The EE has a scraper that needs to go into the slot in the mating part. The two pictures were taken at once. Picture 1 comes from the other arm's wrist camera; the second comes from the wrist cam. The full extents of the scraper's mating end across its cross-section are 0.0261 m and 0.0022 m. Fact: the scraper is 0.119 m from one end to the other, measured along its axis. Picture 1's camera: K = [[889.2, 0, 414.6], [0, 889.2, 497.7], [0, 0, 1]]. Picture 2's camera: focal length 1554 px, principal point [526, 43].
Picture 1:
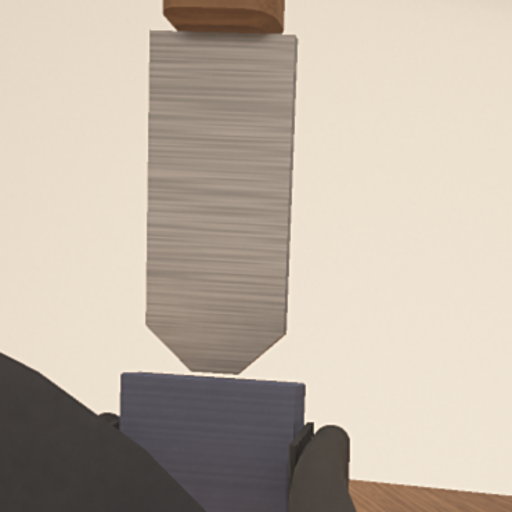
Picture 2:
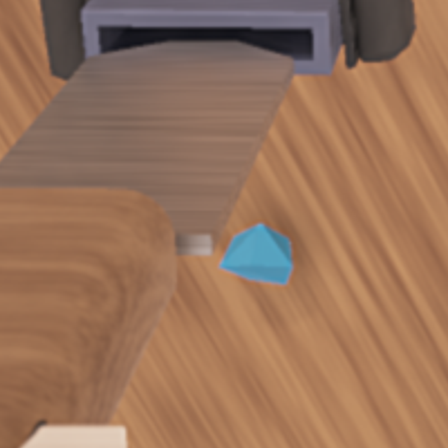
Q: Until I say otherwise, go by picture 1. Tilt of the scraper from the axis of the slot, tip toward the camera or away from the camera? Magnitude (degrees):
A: 0.0 degrees
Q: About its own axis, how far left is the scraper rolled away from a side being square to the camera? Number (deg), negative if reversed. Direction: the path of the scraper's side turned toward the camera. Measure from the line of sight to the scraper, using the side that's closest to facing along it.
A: 18.2
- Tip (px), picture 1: [214, 373]
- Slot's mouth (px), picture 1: [214, 377]
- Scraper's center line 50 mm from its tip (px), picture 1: [222, 89]
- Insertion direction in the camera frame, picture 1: [-0.06, 0.99, 0.16]
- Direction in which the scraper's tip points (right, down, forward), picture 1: [-0.06, 0.99, 0.16]
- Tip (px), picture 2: [204, 45]
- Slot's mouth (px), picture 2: [206, 43]
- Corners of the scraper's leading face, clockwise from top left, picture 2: [171, 41], [237, 41], [238, 49], [172, 49]
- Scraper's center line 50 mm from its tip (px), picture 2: [101, 204]
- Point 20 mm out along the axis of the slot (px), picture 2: [171, 96]
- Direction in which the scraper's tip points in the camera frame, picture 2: [0.01, -0.32, 0.95]
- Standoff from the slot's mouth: 1 mm
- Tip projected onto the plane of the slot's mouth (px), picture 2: [206, 43]
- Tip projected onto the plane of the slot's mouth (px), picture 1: [214, 377]
